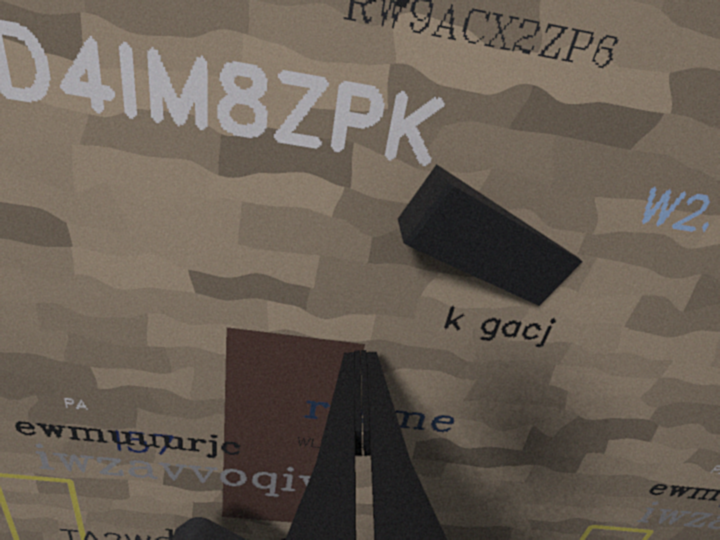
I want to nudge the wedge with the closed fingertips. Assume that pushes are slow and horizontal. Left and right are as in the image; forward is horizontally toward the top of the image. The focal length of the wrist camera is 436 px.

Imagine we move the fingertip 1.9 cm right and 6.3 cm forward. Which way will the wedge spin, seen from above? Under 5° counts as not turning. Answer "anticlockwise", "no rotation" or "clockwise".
clockwise

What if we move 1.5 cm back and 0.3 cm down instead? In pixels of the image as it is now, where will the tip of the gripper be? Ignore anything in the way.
(360, 383)

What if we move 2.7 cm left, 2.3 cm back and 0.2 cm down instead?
(298, 401)
